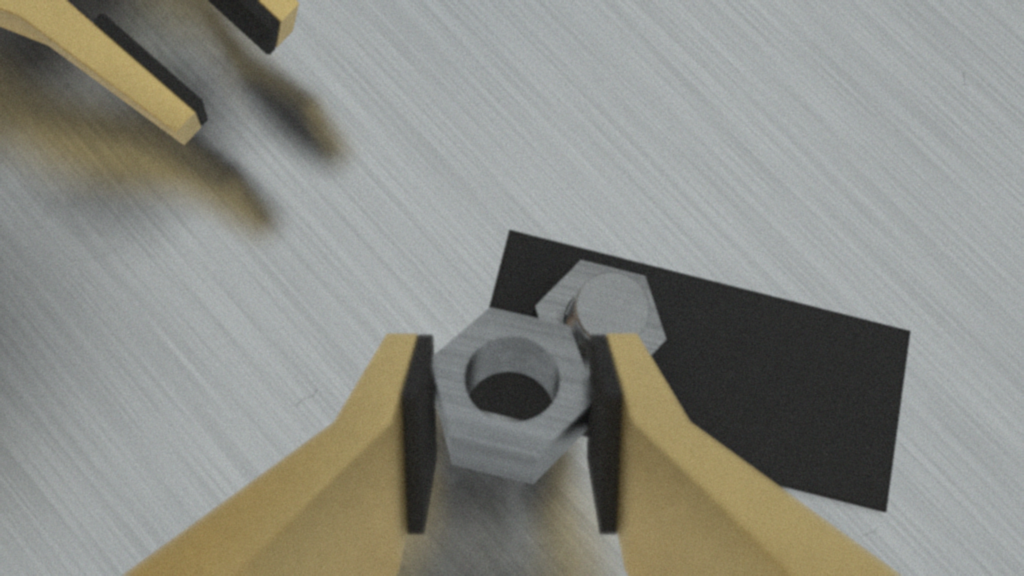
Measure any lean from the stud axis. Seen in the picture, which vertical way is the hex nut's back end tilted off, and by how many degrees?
Up, 19°

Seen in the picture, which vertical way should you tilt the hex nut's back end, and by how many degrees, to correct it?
Down, 19°

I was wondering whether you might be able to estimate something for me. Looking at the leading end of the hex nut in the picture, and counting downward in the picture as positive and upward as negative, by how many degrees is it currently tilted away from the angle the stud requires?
+19°

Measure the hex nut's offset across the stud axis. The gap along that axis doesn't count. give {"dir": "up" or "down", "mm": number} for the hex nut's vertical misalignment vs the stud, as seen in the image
{"dir": "down", "mm": 16.1}

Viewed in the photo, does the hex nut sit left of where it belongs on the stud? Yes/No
Yes

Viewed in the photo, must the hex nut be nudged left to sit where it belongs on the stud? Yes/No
No

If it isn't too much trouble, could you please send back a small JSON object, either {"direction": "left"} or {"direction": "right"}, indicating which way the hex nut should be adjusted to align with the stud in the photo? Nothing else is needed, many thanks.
{"direction": "right"}
